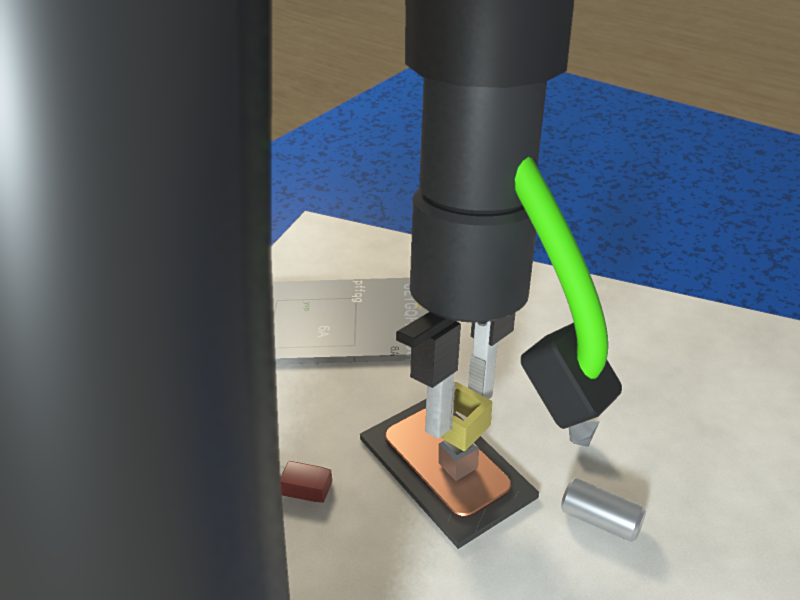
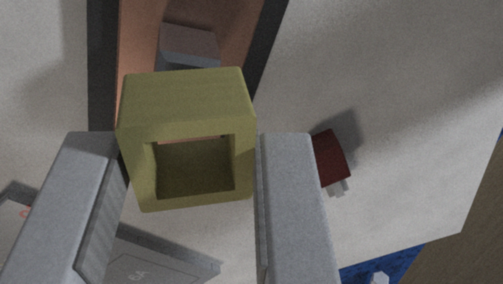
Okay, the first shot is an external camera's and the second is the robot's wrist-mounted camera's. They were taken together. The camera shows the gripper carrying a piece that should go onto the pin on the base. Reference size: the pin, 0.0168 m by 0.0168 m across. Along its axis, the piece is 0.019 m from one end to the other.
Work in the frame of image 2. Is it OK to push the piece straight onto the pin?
No. Twist the piece 15° clockwise, as seen from its tail end. Then guide it straight on.
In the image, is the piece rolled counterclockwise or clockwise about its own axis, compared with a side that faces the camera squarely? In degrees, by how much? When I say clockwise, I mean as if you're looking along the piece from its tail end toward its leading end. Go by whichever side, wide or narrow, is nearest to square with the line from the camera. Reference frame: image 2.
Counterclockwise, 1°
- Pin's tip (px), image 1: [458, 443]
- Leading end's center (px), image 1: [459, 427]
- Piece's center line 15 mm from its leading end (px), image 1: [460, 408]
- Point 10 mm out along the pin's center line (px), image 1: [459, 431]
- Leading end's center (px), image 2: [188, 115]
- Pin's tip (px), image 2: [186, 85]
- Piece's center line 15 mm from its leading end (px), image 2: [192, 157]
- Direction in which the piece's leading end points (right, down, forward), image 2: [-0.19, -0.68, 0.71]
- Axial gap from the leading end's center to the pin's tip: 13.7 mm
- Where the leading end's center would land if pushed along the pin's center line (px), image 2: [186, 85]
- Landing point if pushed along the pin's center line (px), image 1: [459, 443]
